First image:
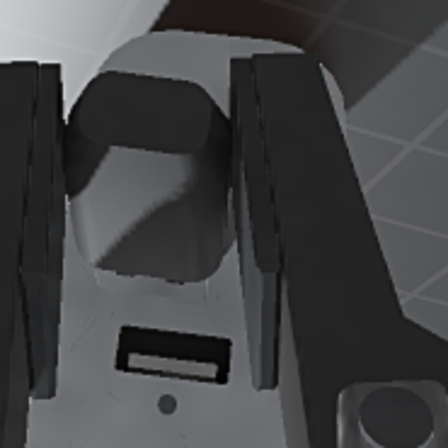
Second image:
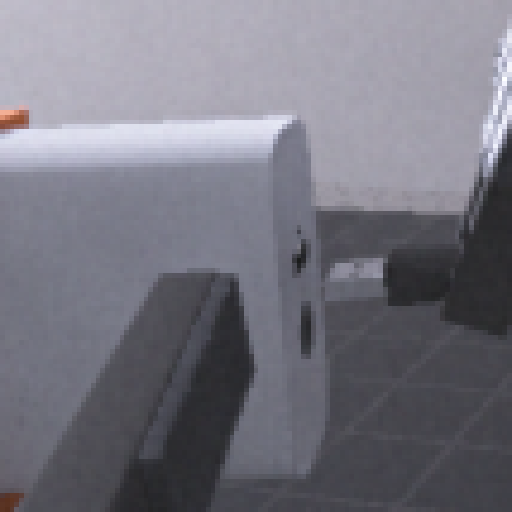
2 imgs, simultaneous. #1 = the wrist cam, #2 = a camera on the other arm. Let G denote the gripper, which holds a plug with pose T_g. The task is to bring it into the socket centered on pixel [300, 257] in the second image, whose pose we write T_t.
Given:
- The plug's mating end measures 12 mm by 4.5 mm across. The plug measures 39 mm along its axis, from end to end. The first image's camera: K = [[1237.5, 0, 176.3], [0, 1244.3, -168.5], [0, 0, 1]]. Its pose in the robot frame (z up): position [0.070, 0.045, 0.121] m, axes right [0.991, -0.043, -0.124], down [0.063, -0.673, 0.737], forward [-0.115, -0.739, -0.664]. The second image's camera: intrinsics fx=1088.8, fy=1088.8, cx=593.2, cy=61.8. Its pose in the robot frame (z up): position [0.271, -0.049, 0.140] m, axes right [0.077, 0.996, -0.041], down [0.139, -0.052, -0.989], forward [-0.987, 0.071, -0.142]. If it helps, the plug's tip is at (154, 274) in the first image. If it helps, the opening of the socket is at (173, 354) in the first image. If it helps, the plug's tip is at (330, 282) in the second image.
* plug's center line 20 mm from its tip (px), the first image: (150, 200)
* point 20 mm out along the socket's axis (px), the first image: (173, 280)
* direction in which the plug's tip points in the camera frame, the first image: [0.01, 0.63, 0.77]
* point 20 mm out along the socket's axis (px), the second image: (401, 252)
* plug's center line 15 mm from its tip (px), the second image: (404, 275)
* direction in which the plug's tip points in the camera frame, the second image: [-1.00, 0.09, -0.02]
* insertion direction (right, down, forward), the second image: [-1.00, 0.05, -0.03]
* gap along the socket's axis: 4.8 mm
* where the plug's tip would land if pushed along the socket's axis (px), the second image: (306, 283)
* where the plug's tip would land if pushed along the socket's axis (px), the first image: (154, 292)

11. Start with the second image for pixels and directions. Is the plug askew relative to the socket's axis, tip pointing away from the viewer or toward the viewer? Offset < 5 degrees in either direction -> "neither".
neither

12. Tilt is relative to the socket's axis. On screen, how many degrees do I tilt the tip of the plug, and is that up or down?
2.5°, up

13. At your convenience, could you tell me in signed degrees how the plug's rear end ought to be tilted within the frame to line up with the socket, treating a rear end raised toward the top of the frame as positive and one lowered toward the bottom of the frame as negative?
-2.5°

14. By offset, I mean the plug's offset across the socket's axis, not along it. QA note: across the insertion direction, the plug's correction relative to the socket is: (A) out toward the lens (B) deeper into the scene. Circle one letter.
A

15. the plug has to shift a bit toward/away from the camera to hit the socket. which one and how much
toward, 4.9 mm

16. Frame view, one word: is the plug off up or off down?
down

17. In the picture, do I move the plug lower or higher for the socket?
Move it higher in the picture.

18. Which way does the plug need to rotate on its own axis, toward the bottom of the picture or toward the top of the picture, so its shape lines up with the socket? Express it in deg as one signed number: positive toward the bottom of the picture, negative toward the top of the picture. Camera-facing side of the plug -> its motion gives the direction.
1.5

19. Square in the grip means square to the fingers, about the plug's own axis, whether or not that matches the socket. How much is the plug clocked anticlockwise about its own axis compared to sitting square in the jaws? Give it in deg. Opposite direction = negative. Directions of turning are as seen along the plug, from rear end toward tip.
-10.9

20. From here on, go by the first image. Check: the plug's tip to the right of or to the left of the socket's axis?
left

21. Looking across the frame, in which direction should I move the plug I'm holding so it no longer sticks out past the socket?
To the right.

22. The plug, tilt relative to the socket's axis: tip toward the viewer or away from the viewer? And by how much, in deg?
2.6 degrees away

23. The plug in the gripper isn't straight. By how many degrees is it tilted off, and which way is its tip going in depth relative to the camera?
2.6°, tip away from the camera

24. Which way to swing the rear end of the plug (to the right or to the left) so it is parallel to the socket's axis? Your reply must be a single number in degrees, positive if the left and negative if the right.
-0.4
